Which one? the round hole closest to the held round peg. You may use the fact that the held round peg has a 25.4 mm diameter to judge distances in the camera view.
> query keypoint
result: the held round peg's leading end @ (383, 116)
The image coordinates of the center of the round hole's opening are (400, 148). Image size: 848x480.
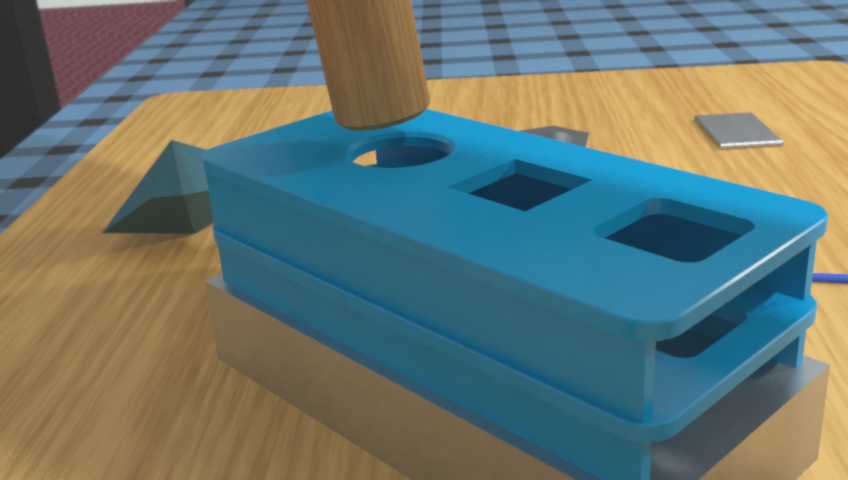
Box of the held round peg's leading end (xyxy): [343, 102, 424, 130]
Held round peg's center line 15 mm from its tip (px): (371, 60)
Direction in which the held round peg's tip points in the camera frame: [0.19, 0.90, 0.39]

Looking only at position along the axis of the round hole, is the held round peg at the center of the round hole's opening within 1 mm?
No
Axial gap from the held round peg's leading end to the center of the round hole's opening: 8.3 mm
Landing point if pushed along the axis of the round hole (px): (386, 146)

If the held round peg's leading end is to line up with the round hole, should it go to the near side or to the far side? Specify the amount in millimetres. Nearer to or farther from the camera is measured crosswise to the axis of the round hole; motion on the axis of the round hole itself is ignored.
Near side, 2.5 mm

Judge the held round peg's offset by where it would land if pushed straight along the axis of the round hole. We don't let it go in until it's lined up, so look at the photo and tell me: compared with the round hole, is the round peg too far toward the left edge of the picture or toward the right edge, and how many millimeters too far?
Toward the left edge, 3.6 mm

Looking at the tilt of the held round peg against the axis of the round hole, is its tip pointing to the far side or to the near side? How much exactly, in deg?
Near side, 1°

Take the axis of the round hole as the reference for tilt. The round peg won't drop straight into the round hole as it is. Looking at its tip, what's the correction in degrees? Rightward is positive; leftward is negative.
-7°

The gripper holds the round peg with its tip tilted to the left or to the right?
The tip is tilted to the right.
